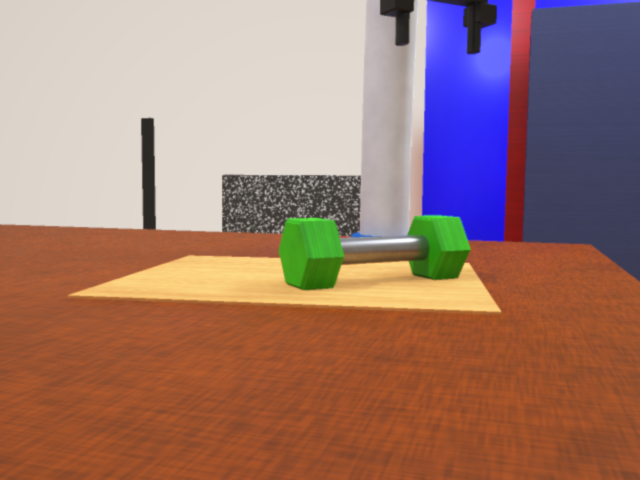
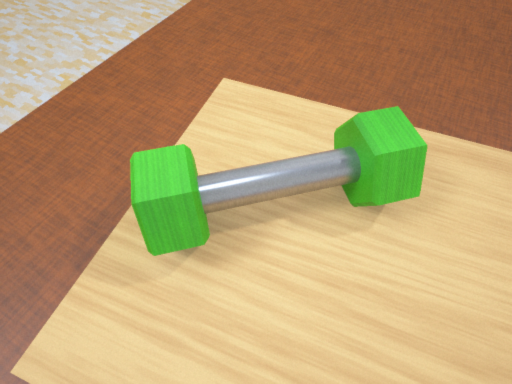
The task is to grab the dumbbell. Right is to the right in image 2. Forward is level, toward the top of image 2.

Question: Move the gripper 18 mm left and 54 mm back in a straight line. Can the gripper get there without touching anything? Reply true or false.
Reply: true
